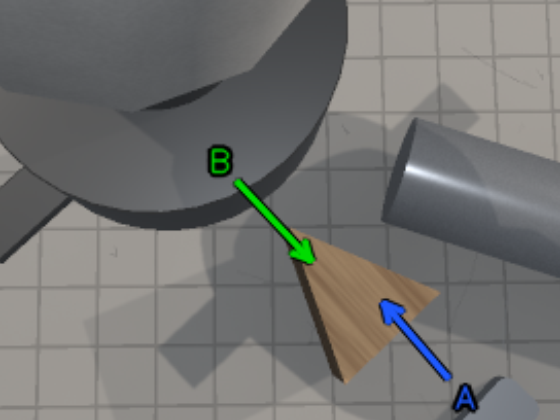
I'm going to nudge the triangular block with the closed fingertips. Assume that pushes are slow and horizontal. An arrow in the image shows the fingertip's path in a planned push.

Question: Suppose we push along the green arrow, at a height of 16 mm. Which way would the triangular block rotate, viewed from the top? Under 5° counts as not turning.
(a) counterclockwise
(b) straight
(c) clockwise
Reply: b
